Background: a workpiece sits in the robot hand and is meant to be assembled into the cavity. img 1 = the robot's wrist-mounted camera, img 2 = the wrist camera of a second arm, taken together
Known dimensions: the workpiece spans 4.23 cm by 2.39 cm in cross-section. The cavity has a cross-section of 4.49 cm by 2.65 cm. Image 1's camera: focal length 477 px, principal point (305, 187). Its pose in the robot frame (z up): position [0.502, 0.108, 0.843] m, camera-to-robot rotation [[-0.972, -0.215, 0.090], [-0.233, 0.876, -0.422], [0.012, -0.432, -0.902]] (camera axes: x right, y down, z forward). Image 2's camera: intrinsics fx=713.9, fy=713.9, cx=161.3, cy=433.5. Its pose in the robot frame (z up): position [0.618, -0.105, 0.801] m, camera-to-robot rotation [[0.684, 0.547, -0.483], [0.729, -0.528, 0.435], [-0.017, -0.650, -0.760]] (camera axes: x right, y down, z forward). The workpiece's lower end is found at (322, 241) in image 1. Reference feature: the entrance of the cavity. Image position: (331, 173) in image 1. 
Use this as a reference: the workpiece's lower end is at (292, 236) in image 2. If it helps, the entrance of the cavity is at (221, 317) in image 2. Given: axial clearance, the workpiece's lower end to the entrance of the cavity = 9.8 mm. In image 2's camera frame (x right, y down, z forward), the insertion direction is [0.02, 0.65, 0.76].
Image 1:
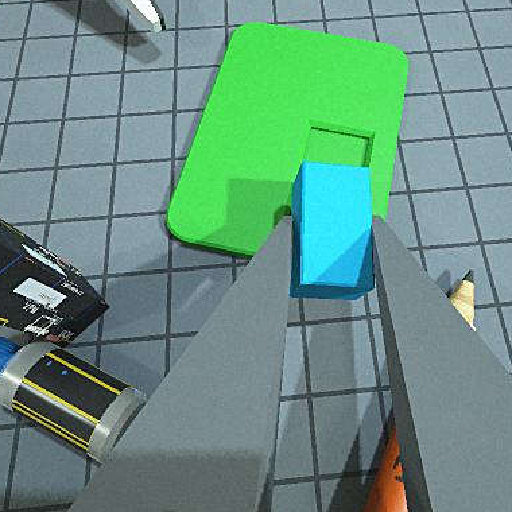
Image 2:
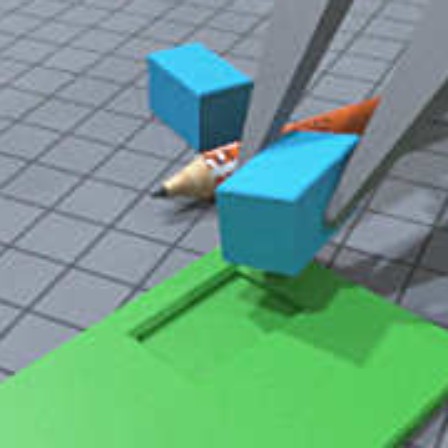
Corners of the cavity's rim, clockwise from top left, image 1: (311, 123), (370, 134), (353, 228), (288, 215)
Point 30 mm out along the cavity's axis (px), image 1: (336, 135)
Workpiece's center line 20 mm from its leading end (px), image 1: (335, 224)
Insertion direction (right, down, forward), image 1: [-0.01, 0.43, 0.90]
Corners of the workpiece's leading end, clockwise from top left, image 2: (226, 262), (290, 202), (354, 212), (294, 276)
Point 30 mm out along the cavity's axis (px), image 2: (226, 228)
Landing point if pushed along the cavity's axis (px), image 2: (288, 263)
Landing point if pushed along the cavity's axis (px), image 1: (321, 250)

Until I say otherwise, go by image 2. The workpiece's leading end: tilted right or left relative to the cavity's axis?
Right

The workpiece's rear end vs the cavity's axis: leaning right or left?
Left

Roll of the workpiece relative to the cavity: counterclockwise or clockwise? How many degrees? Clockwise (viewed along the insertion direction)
Counterclockwise, 11°

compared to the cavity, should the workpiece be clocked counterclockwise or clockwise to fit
clockwise

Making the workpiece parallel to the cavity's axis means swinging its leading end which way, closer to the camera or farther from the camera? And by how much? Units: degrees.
Farther, 6°

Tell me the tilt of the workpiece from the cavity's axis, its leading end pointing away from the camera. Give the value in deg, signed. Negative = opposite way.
-6

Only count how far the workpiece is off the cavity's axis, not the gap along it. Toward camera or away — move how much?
28.6 mm toward the camera.

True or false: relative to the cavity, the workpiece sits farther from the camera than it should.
True
